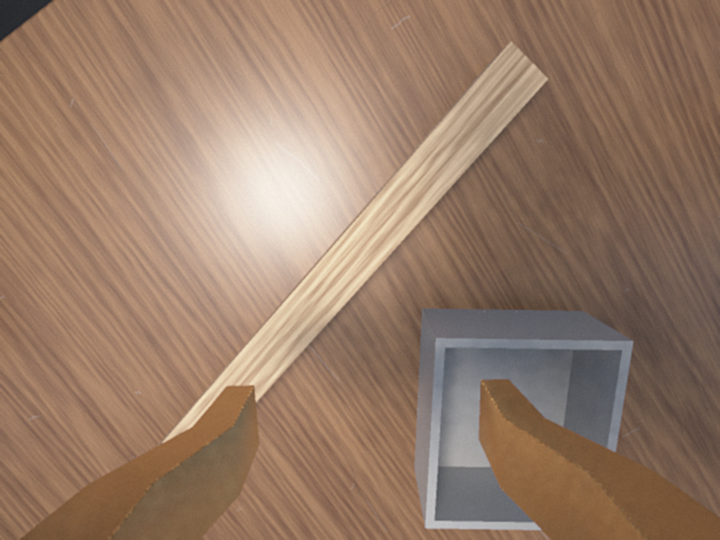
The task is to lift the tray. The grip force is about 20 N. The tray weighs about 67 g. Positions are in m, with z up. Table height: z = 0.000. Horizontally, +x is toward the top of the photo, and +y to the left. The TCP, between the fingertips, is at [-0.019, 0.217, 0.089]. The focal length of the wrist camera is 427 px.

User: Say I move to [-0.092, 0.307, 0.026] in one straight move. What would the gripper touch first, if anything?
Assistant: Nothing

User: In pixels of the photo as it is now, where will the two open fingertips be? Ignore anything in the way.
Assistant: [113, 478] and [252, 475]

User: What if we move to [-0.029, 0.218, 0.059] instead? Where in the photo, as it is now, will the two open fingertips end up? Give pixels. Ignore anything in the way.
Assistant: [275, 396] and [455, 391]

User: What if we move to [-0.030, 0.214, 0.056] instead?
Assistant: [287, 392] and [463, 388]

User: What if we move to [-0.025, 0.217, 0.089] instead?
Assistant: [258, 432] and [478, 427]

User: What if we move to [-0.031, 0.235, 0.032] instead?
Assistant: [248, 369] and [402, 365]
